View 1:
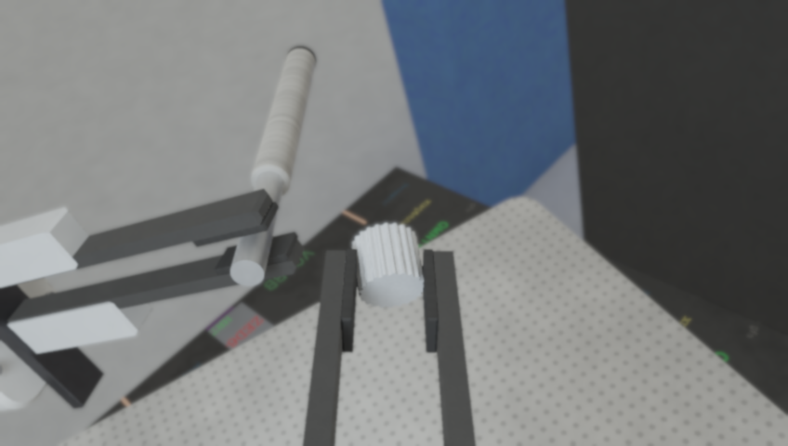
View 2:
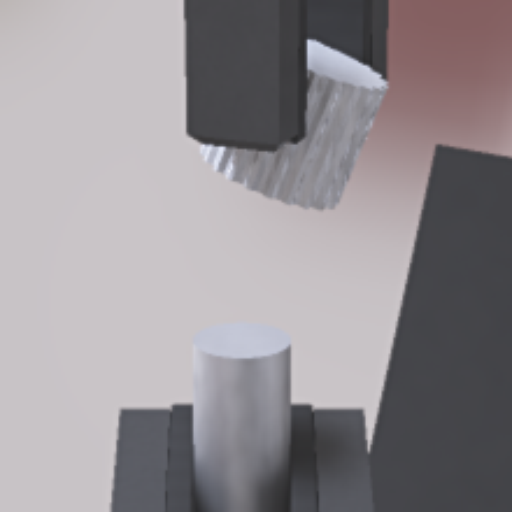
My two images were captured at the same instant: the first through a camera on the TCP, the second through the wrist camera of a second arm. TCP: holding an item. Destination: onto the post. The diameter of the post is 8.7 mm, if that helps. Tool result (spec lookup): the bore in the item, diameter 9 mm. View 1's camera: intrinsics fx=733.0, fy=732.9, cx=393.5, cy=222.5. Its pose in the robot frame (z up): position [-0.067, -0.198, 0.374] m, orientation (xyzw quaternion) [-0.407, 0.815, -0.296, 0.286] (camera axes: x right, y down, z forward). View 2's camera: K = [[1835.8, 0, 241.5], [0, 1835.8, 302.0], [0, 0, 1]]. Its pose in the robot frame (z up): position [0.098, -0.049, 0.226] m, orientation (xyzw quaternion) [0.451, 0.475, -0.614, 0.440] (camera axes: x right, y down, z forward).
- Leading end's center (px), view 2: (269,176)
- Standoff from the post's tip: 4.1 mm
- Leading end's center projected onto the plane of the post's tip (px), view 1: (384,232)
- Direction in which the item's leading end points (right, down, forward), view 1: [-0.14, -0.81, 0.57]
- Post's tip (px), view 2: (242,340)
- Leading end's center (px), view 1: (384,242)
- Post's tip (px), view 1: (247,273)
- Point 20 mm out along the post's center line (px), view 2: (242,118)
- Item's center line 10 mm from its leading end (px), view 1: (390,277)
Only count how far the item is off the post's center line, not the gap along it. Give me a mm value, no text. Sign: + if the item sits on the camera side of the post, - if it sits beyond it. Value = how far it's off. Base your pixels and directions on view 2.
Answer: -37.7
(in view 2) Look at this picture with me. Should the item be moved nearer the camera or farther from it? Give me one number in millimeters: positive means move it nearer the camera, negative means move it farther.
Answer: +37.7 mm
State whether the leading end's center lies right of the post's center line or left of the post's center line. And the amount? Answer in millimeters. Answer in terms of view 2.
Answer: 2.6 mm right
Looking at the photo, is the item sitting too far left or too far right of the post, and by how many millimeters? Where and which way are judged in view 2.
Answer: Too far right, 2.6 mm
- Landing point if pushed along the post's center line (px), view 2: (269,213)
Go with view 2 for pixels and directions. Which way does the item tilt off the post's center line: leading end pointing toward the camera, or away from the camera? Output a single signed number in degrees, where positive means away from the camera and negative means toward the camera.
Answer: 1
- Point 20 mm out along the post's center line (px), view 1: (233,327)
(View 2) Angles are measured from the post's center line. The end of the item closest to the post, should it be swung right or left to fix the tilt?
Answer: It should be swung right.
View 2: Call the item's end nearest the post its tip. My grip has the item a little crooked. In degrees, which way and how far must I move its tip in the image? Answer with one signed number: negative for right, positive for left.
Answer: -21°
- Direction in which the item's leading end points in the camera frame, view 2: [-0.36, 0.87, 0.33]
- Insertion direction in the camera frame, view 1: [0.00, -0.58, 0.82]
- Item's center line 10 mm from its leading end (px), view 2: (304,91)
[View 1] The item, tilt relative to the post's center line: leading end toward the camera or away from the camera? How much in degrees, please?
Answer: 18° toward
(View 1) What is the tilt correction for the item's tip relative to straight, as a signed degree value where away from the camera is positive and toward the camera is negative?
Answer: +18°
